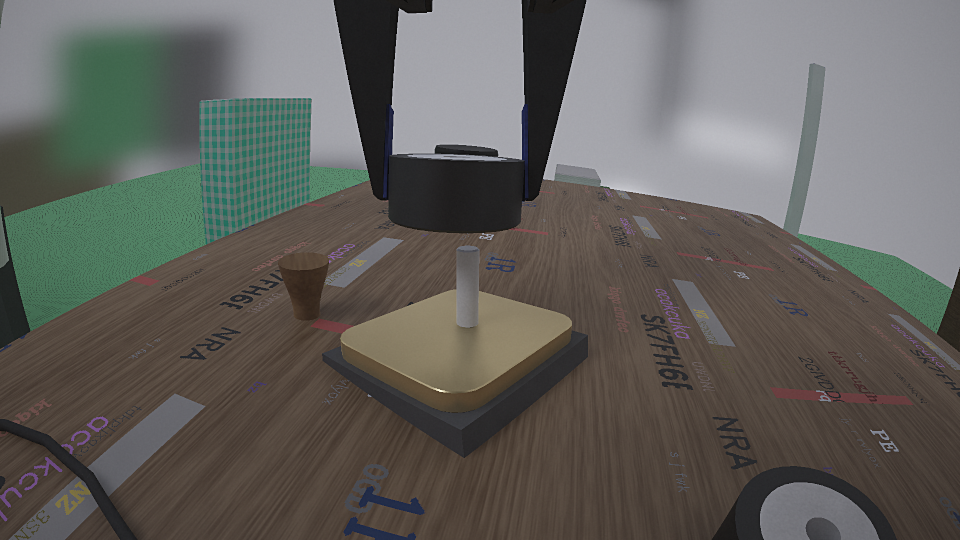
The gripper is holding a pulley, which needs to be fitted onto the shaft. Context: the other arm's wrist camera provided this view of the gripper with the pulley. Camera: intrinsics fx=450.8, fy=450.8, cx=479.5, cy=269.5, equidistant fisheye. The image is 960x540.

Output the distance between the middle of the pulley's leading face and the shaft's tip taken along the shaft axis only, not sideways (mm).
9.5
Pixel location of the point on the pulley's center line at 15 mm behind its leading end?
[456, 174]
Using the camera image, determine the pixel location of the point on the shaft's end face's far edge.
[467, 245]
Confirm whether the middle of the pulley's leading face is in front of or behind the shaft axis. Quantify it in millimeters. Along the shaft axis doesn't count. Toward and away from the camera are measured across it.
0.5 mm behind
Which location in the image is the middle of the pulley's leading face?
[454, 219]
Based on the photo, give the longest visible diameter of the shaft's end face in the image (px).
20
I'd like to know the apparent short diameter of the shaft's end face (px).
5
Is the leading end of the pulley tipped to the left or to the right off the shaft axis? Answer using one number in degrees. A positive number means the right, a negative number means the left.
-2
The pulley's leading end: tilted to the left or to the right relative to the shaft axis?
Left
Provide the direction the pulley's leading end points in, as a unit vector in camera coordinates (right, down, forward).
[-0.05, 0.96, 0.29]
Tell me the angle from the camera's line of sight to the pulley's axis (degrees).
79
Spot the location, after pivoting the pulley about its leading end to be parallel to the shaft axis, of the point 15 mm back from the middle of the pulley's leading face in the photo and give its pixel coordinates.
[454, 174]
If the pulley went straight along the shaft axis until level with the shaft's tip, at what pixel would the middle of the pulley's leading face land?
[454, 247]
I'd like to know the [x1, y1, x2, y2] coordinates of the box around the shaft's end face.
[458, 245, 477, 250]
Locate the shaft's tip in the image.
[467, 248]
